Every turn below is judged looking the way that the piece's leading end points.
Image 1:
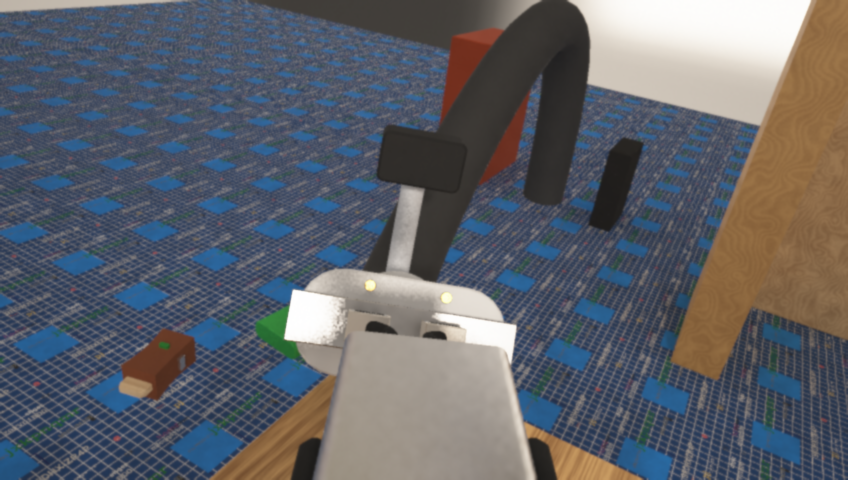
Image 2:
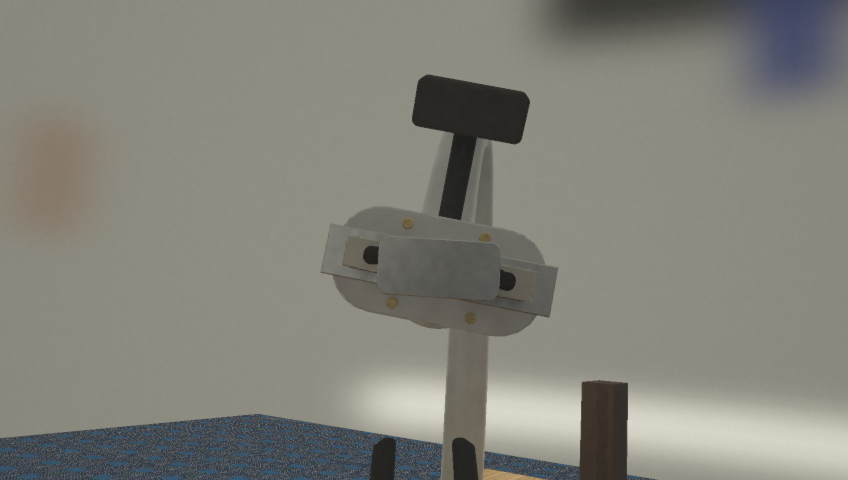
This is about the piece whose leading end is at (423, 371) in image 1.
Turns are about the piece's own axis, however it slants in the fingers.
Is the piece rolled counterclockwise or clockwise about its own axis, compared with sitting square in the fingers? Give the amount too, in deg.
clockwise, 7°
